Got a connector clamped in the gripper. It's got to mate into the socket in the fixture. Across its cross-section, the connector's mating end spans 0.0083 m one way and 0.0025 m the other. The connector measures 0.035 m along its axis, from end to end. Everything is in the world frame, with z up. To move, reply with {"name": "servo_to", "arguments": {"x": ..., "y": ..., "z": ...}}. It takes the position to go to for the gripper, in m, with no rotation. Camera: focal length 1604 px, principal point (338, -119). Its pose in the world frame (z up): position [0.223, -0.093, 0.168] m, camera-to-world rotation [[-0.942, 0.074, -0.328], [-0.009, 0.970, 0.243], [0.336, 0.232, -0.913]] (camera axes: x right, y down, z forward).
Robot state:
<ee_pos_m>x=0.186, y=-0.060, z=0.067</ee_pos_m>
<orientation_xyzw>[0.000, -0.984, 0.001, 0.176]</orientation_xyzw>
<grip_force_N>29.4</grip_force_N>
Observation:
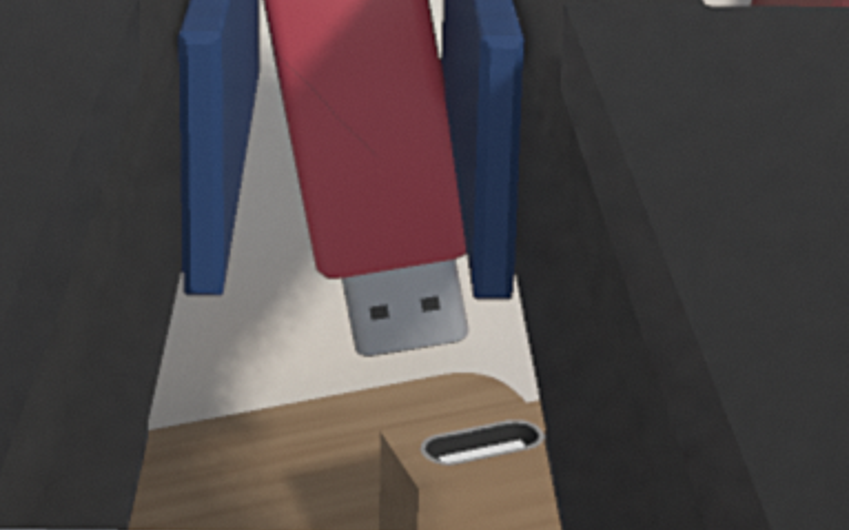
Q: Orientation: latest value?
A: [0.000, -0.984, 0.001, 0.176]

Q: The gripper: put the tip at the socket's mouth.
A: {"name": "servo_to", "arguments": {"x": 0.180, "y": -0.051, "z": 0.067}}

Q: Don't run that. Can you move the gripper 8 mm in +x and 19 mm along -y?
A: {"name": "servo_to", "arguments": {"x": 0.194, "y": -0.079, "z": 0.067}}
